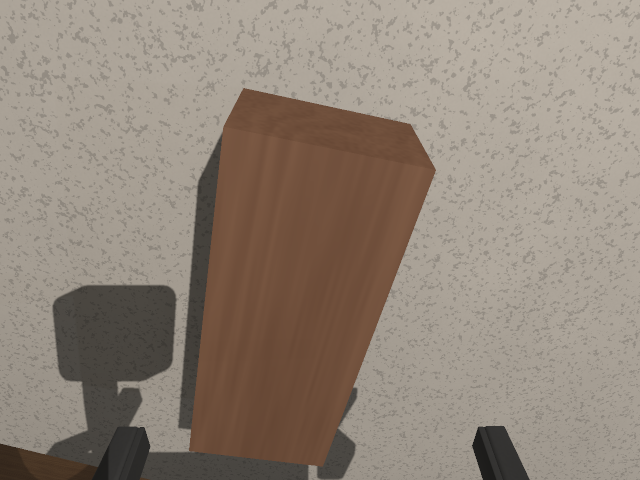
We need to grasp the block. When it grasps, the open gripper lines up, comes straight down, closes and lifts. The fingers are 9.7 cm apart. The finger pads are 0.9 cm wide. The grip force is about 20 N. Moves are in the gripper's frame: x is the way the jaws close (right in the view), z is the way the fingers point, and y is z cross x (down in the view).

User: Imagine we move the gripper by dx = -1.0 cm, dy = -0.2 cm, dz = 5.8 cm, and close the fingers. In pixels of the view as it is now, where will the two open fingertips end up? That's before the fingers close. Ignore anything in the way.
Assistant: (166, 302) and (408, 303)

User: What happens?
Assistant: It's held firmly, and lifts cleanly.

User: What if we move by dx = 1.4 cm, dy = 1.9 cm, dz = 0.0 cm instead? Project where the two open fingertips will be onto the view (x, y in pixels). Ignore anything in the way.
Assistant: (203, 472) and (505, 471)

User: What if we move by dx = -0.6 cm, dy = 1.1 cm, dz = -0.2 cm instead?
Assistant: (132, 464) and (448, 463)

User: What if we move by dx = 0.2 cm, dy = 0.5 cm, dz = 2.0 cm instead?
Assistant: (174, 391) and (459, 391)

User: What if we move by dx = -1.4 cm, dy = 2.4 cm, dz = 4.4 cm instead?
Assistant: (157, 373) and (395, 373)
